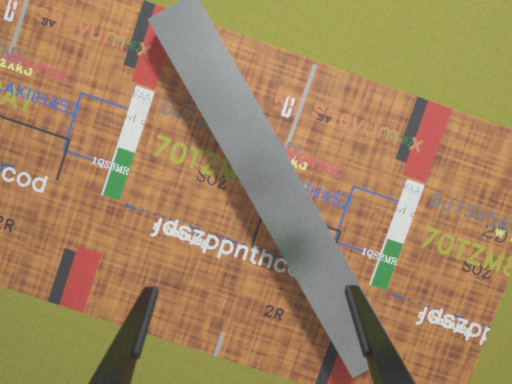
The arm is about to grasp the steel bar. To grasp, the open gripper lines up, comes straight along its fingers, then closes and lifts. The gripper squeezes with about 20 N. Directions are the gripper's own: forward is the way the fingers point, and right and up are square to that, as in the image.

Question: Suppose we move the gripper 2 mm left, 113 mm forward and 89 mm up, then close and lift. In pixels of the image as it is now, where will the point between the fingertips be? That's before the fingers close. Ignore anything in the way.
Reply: (248, 14)

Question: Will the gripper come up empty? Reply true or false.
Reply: true

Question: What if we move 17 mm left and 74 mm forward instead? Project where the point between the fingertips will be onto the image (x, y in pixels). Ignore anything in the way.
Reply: (223, 190)

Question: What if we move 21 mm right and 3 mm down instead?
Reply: (303, 292)
